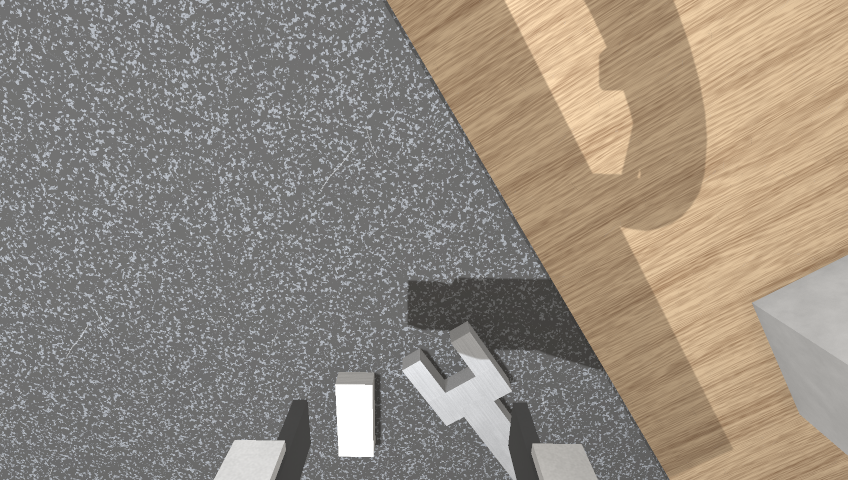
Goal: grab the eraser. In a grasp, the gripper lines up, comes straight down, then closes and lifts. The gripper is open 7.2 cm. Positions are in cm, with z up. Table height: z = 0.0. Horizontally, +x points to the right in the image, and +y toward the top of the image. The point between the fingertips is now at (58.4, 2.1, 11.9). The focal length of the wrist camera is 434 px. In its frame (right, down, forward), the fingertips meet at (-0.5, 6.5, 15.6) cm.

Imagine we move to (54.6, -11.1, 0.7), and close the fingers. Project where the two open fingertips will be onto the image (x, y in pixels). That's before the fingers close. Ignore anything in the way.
(310, 456) and (413, 457)

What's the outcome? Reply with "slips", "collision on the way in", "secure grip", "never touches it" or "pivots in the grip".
secure grip
